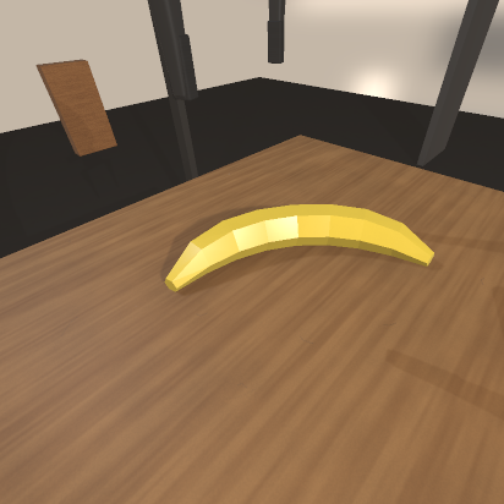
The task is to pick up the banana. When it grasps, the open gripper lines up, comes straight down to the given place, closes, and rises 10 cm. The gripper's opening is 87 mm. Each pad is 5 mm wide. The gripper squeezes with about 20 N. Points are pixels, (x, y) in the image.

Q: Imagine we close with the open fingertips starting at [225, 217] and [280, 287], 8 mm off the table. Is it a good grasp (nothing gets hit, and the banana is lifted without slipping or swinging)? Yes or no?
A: Yes
